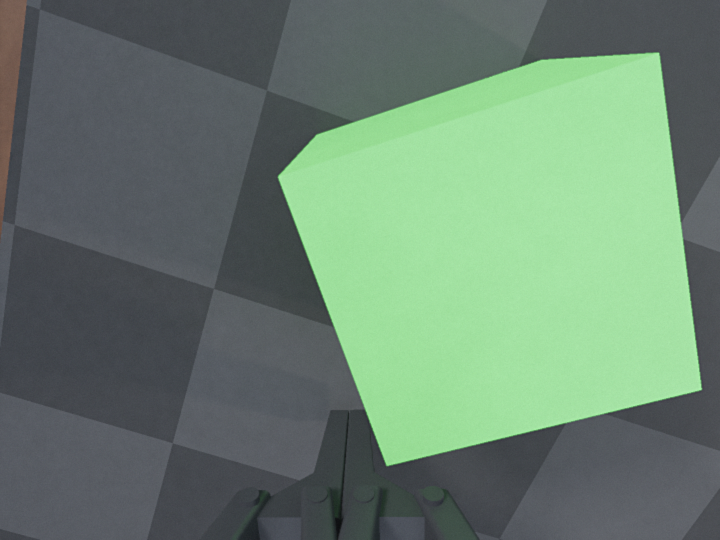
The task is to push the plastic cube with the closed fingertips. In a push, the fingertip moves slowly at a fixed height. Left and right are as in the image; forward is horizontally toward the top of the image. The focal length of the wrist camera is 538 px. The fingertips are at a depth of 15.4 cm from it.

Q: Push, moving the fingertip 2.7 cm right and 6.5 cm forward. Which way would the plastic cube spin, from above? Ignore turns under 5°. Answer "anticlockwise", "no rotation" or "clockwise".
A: clockwise
